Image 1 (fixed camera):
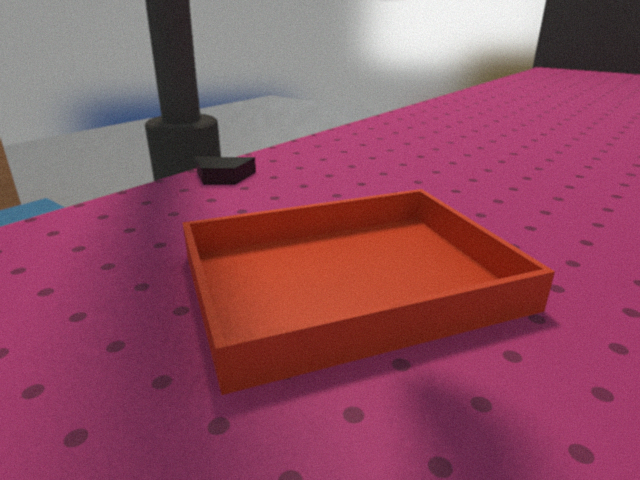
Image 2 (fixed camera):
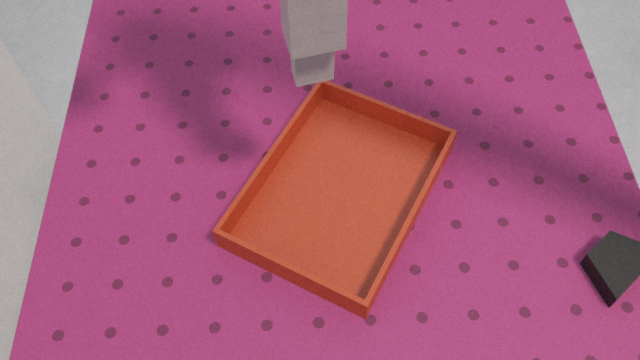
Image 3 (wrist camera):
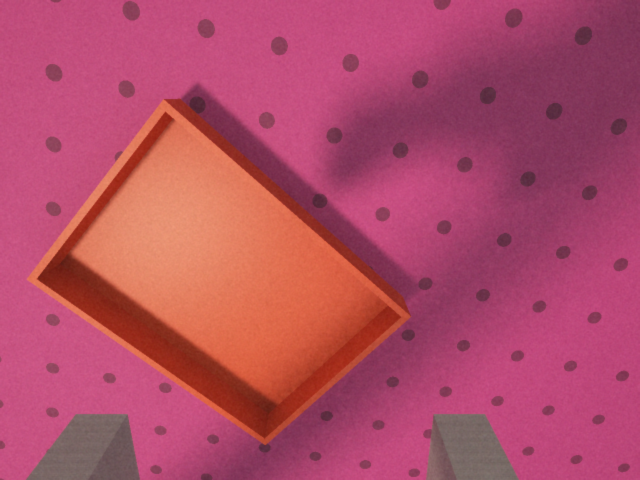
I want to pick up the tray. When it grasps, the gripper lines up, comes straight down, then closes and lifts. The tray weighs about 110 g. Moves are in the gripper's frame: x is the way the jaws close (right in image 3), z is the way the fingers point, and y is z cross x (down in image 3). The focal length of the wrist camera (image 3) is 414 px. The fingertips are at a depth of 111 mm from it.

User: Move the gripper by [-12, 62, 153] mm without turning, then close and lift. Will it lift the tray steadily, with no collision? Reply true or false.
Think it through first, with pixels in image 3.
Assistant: Open fingertips: [227, 336] and [346, 336]
Their height above the table: -1 mm
Way in: a finger hits the tray at [370, 344].
Answer: false
